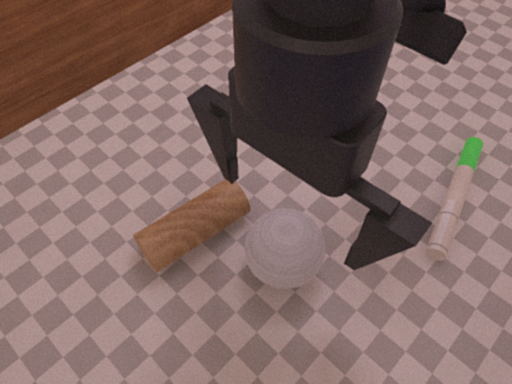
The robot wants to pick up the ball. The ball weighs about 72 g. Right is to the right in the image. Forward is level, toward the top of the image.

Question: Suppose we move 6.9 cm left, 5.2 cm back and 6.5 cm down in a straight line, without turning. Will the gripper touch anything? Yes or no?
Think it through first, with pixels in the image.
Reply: Path of the gripper's tip: [287, 218] to [191, 323]
Height above the table: 7.3 cm to 0.8 cm
After 7.0 cm, a finger hits the rod at [173, 240].
Answer: Yes
